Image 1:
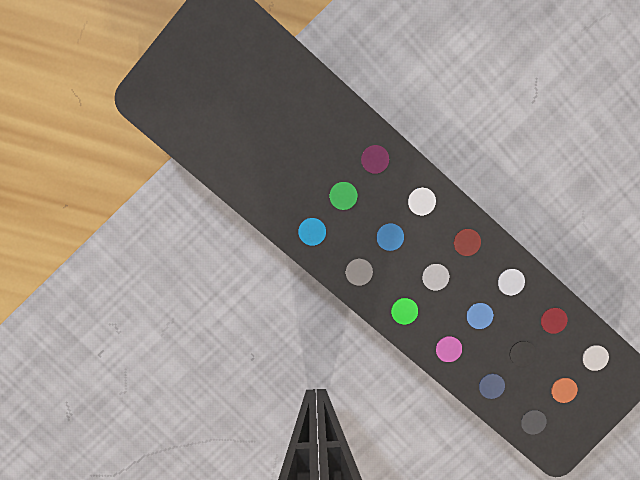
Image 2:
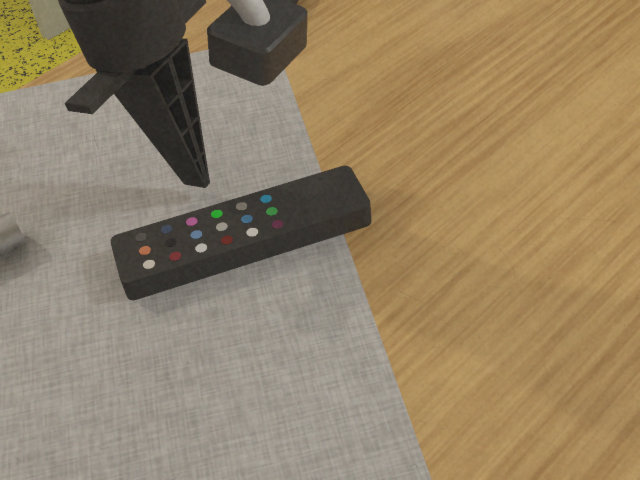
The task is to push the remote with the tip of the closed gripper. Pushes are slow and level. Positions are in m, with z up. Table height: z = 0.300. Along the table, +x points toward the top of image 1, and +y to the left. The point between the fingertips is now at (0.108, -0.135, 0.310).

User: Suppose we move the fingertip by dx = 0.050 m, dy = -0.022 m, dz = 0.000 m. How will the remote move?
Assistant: It slides along with almost no turn.

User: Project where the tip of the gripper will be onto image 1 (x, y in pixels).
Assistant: (395, 242)

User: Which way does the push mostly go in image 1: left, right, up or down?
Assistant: up

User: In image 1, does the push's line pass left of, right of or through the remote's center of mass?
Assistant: Through it

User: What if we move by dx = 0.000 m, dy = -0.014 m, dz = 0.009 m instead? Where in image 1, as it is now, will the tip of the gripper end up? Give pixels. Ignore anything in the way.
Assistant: (370, 431)

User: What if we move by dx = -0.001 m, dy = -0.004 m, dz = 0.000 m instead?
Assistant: (329, 417)
